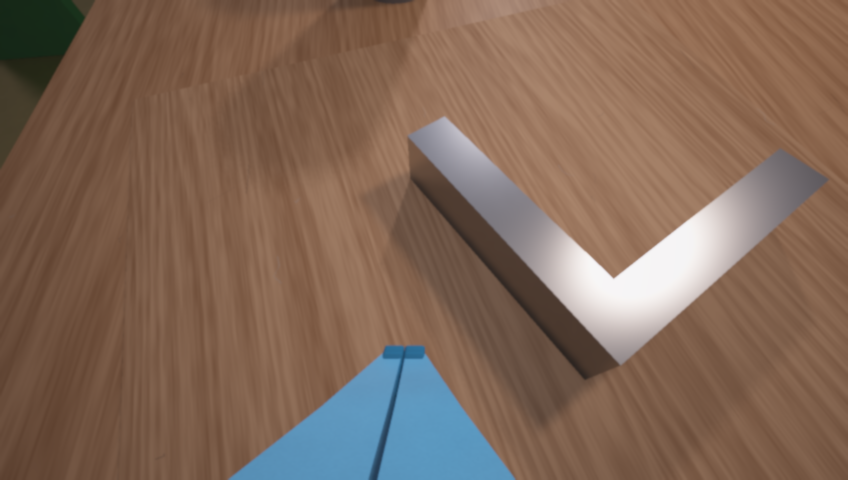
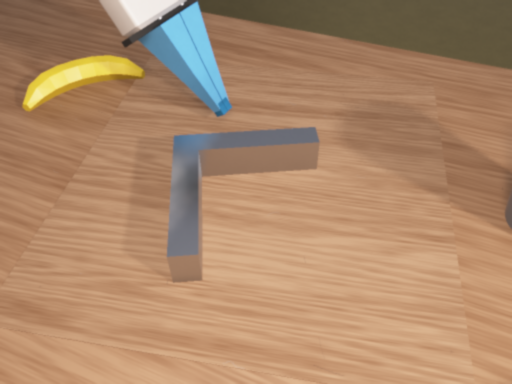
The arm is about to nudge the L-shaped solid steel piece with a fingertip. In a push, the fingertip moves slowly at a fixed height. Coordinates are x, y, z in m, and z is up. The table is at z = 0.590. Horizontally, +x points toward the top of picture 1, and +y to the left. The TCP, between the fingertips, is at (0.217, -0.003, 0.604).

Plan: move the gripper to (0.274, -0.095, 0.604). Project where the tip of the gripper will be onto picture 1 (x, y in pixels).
(598, 237)

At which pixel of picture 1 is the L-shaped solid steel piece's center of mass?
(598, 240)

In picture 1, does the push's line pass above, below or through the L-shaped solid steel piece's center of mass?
Through it

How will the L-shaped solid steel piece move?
It slides along with almost no turn.
